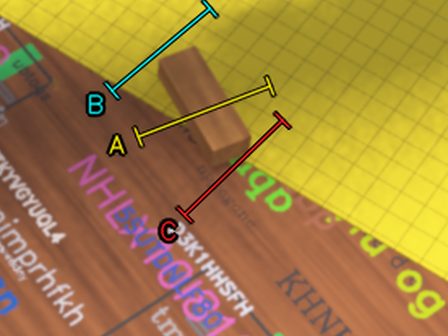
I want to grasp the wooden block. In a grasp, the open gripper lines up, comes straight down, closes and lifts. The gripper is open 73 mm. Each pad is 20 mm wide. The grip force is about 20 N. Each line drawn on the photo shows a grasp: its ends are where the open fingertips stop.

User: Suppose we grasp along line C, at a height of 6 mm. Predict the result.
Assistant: It slips out as the fingers close.
